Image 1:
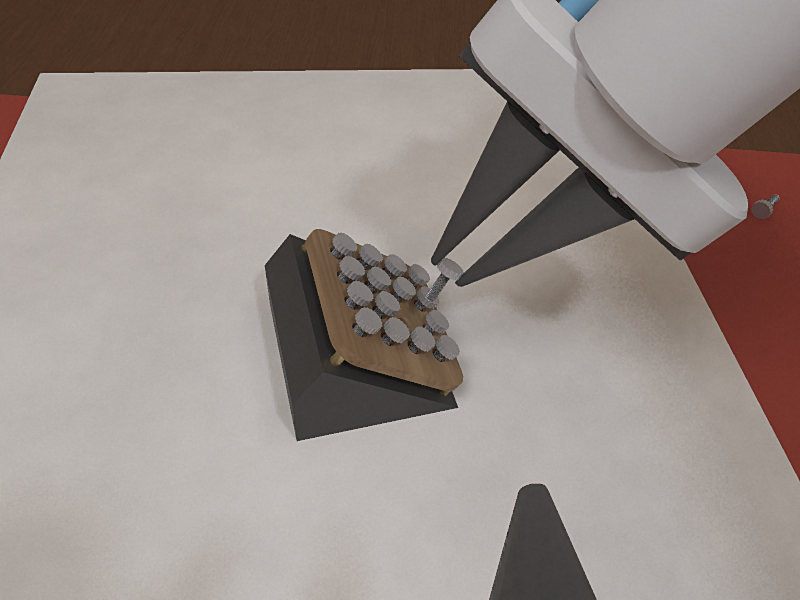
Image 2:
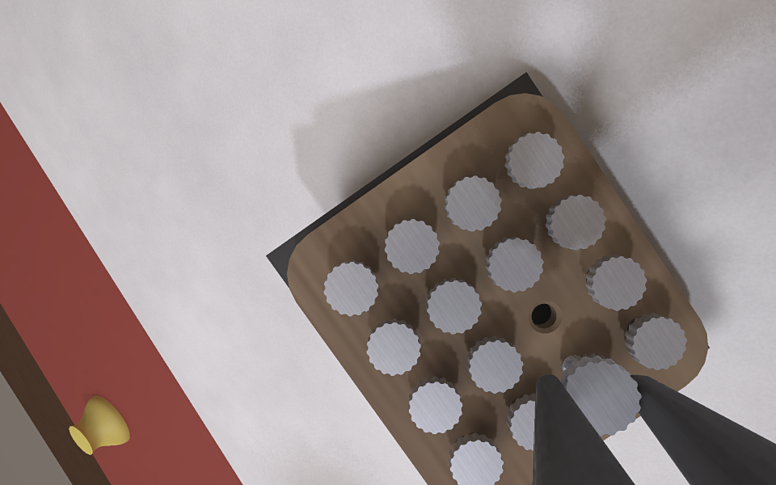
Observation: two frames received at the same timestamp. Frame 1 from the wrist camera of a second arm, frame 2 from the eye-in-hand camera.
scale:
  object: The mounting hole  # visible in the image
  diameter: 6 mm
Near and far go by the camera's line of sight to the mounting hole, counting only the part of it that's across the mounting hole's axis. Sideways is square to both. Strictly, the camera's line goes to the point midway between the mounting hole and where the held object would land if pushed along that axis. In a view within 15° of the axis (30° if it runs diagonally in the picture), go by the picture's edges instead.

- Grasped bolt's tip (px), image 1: [429, 298]
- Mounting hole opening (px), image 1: [404, 321]
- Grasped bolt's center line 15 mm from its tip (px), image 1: [446, 273]
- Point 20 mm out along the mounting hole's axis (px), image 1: [431, 294]
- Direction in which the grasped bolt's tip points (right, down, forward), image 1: [-0.51, 0.75, 0.42]
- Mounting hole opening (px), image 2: [545, 317]
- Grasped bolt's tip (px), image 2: [574, 367]
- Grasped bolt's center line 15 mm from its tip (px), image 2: [593, 389]
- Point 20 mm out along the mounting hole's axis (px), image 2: [576, 339]
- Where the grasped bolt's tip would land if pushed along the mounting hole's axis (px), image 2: [543, 339]
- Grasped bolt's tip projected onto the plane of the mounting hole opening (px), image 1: [401, 326]
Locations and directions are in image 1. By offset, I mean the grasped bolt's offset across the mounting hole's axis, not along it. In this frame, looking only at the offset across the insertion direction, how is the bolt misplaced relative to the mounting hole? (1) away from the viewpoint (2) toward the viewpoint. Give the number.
2
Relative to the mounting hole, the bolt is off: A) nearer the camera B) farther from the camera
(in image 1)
A
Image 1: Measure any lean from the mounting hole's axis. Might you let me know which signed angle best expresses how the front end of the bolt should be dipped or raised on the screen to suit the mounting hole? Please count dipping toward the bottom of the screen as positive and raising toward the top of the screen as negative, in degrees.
-9°
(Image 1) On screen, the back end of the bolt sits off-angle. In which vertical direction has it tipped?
Up
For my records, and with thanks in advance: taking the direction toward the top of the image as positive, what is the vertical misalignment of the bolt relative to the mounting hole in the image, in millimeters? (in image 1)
-0.6 mm
